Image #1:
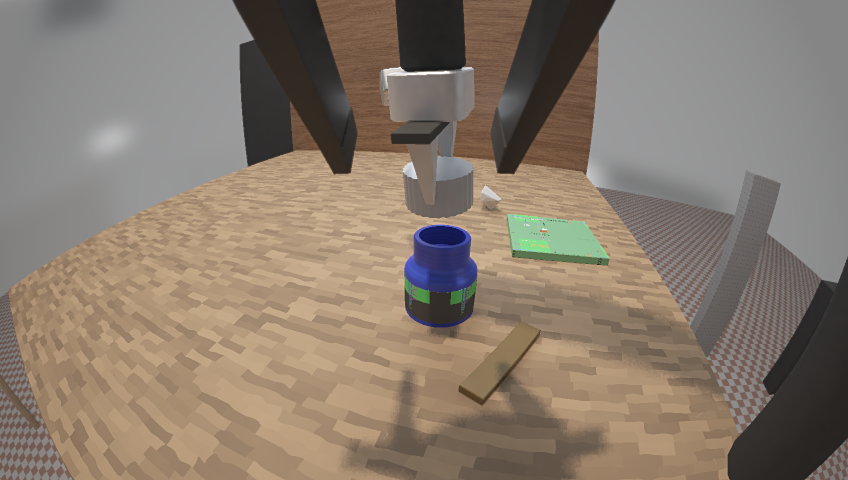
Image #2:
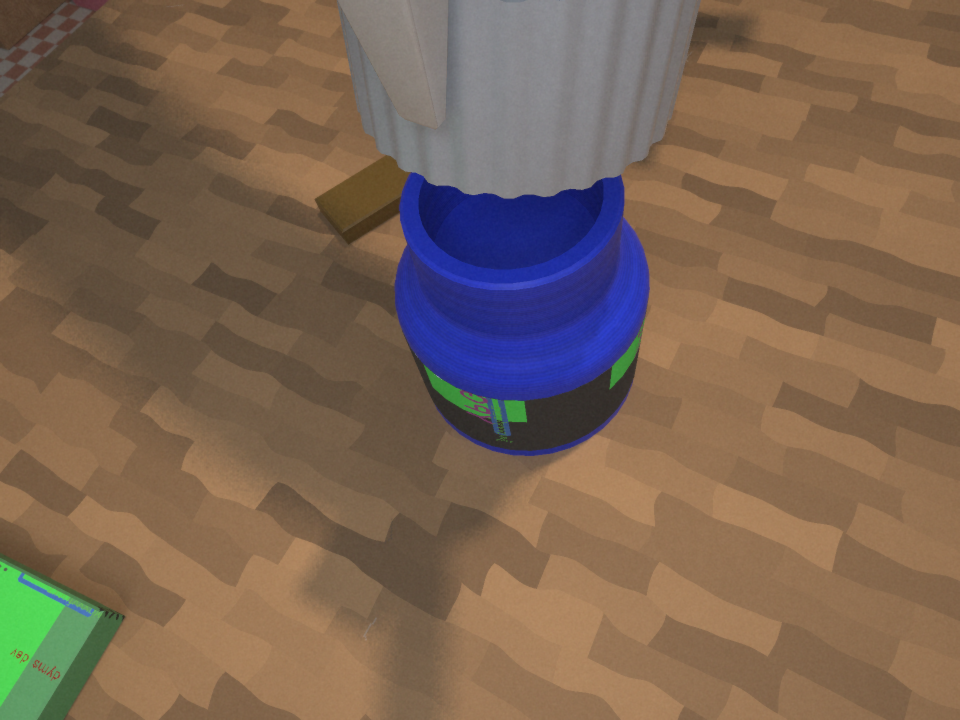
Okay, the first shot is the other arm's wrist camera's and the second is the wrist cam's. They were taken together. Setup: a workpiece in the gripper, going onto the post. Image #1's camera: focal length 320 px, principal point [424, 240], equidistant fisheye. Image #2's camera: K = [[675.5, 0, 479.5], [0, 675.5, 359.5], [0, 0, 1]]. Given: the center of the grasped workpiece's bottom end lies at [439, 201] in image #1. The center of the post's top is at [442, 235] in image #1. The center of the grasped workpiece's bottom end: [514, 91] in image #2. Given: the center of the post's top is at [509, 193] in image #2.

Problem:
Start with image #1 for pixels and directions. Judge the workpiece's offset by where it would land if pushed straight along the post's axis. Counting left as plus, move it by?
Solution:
-3.3 mm
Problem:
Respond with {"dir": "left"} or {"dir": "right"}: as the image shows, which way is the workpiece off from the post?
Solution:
{"dir": "left"}
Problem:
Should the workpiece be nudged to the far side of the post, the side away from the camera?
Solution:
No
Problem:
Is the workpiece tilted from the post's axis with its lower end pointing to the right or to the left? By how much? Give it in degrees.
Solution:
4° right
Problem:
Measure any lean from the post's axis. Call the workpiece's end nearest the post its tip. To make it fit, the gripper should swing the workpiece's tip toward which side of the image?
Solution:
Left
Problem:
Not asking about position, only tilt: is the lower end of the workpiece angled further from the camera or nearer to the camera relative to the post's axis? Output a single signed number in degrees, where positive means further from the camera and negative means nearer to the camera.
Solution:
8
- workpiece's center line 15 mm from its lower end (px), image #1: [438, 182]
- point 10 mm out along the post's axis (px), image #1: [443, 223]
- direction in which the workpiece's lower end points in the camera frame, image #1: [0.06, 0.84, 0.54]
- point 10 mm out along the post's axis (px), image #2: [505, 155]
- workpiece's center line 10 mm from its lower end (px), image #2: [515, 29]
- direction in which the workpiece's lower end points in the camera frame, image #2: [0.02, 0.57, 0.82]
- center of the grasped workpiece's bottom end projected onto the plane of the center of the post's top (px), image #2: [523, 202]
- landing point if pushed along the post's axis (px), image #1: [438, 234]
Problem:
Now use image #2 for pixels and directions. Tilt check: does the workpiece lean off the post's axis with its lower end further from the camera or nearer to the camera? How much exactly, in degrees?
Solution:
6° nearer
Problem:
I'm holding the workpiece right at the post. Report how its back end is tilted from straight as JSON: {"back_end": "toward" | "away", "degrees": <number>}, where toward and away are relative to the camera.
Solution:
{"back_end": "away", "degrees": 6}
